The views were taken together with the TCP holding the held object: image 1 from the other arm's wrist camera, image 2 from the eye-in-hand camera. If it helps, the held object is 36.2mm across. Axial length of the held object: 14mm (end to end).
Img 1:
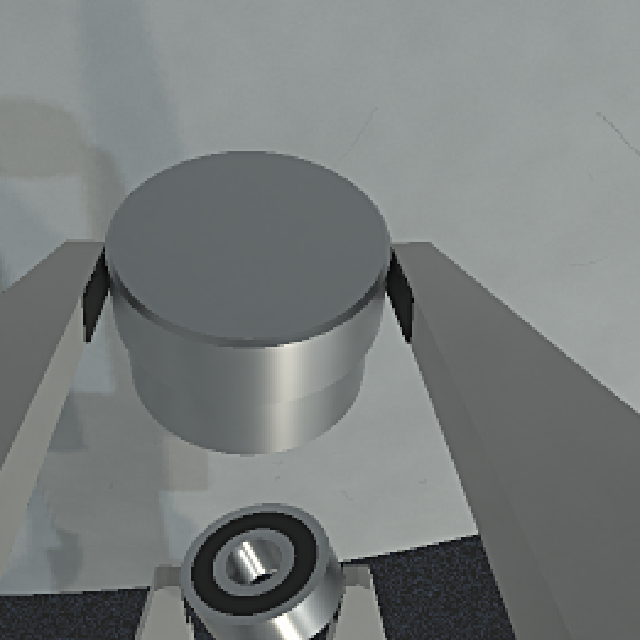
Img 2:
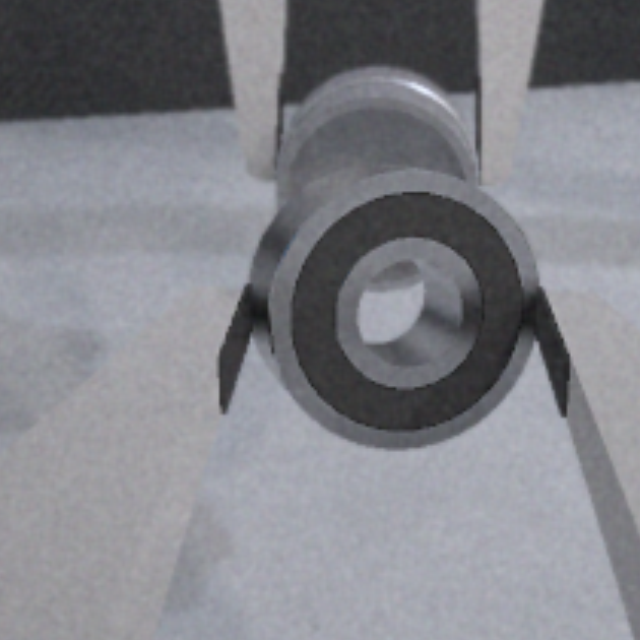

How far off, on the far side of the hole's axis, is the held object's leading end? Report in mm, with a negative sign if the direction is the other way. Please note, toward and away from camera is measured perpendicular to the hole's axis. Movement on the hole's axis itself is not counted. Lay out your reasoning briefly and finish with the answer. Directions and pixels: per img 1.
Img 1: leading end at (253, 561), hole at (247, 359)
Img 2: leading end at (377, 294), hole at (376, 197)
Let g be the gap along the axis, d the offset away from img 1's camera, and s the offset to the right in img 1
s ≈ 1.4 mm
In img 1 it looks 49.3 mm out along the axis: 0.63 g - 0.78 d + 0.01 s = 49.3
In img 2 it looks 13.4 mm out along the axis: 0.27 g + 0.96 d - 0.07 s = 13.4
Solving: g = 70.9 mm, d = -5.9 mm
Answer: -5.9
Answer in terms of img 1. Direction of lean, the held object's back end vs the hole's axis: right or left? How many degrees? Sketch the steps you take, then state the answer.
Leading end at (253, 561)
10 mm back along its center line: (266, 583)
If it were straight, that would be at (253, 578)
The difference has a component of 13.1 px right
At about 4.19 px/mm, that's 13.1 / 4.19 = 3.1 mm
Its back end leans asin(3.1 / 10) = 18° that way, so its leading end points left
Answer: 18 degrees right
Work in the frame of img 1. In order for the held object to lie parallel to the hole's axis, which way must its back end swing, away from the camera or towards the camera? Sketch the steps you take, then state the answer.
Leading end at (253, 561)
10 mm back along its center line: (266, 583)
If it were straight, that would be at (253, 578)
The difference has a component of 6.1 px towards the camera
At about 3.57 px/mm, that's 6.1 / 3.57 = 1.7 mm
Its back end leans asin(1.7 / 10) = 10° that way, so its leading end points away from the camera
Answer: away
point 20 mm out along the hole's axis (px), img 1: (247, 422)
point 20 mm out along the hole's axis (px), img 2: (374, 226)
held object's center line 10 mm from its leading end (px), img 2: (400, 307)
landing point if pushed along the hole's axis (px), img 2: (383, 168)
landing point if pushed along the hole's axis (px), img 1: (255, 385)
